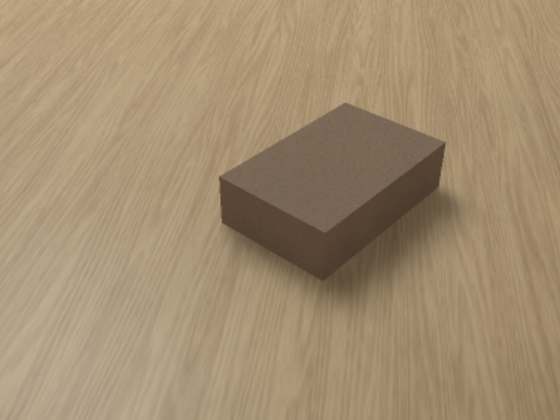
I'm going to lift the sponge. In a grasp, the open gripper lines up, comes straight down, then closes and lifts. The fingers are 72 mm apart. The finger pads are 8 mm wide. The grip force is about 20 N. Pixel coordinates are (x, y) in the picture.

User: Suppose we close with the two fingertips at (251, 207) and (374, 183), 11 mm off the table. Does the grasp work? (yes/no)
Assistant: no
